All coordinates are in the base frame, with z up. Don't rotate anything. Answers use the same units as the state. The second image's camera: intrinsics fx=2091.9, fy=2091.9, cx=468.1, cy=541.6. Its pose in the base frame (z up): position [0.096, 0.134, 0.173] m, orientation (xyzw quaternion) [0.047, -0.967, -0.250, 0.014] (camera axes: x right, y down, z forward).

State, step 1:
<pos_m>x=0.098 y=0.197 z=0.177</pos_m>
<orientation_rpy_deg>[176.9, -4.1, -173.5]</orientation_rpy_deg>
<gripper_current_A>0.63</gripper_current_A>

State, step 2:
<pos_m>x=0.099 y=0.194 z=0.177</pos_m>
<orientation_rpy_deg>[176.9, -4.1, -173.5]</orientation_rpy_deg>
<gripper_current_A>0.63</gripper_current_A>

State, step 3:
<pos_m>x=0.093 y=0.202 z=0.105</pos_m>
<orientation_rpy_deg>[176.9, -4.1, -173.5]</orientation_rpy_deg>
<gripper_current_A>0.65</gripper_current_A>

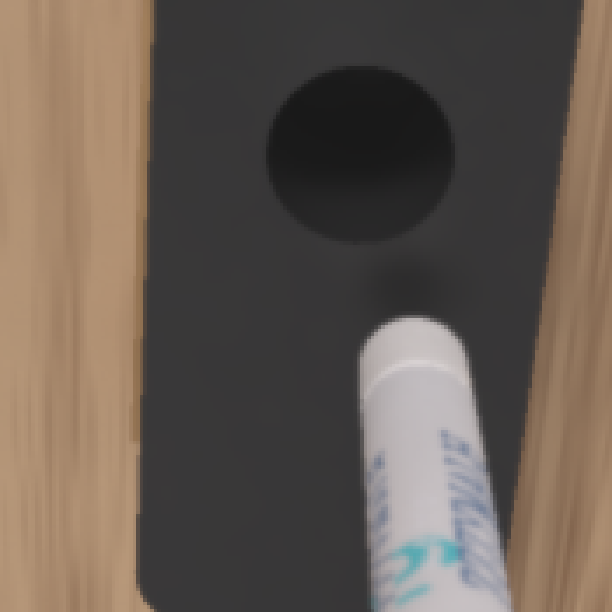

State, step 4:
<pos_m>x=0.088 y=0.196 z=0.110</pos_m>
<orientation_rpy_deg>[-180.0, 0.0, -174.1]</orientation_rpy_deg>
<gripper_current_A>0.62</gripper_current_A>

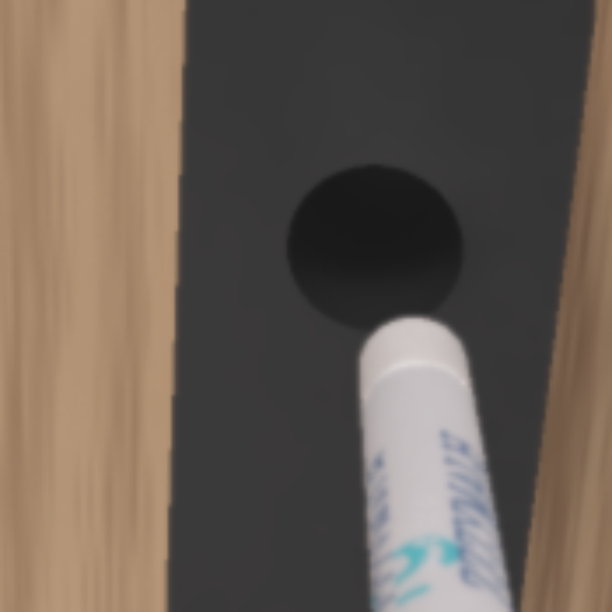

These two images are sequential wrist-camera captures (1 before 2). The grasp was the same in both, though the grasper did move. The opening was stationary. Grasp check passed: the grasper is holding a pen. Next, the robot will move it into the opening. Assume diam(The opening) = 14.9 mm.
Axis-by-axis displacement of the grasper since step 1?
x=-0.010 y=-0.001 z=-0.067
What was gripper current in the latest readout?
0.62 A
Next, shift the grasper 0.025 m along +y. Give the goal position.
x=0.088 y=0.221 z=0.110
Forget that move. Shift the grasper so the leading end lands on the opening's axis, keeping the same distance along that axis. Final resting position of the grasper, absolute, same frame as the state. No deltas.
x=0.092 y=0.191 z=0.110
